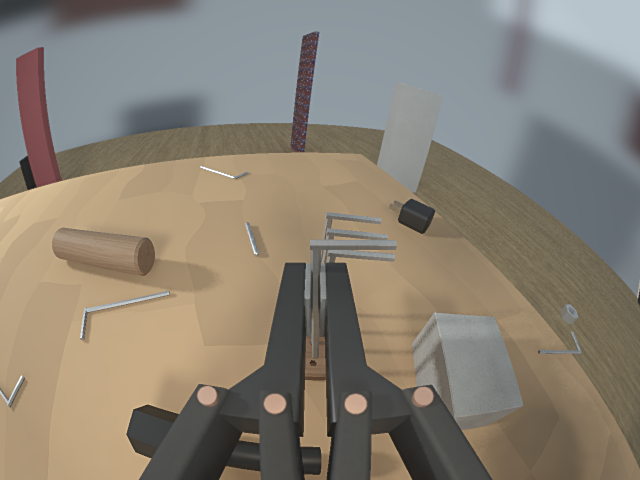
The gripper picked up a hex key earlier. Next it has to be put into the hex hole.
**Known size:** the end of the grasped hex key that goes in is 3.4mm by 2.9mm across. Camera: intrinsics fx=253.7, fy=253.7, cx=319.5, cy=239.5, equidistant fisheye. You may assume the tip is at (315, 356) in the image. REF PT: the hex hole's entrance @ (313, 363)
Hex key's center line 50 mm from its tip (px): (315, 291)
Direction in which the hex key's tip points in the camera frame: [-0.01, 0.81, 0.59]
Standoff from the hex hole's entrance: 9.9 mm
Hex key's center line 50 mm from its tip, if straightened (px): (331, 293)
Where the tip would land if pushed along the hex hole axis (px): (313, 364)
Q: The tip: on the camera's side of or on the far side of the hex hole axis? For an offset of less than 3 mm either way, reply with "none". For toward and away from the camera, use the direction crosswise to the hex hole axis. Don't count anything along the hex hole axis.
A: none
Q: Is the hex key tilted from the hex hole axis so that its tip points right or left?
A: Right
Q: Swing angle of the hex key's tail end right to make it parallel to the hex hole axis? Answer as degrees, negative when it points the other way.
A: +6.4
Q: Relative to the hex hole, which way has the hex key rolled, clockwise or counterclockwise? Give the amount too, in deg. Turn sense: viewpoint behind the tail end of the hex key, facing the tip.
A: Unclear from this view: somewhere between 15.0 deg clockwise and 27.0 deg counterclockwise. A closer look or another angle would help.
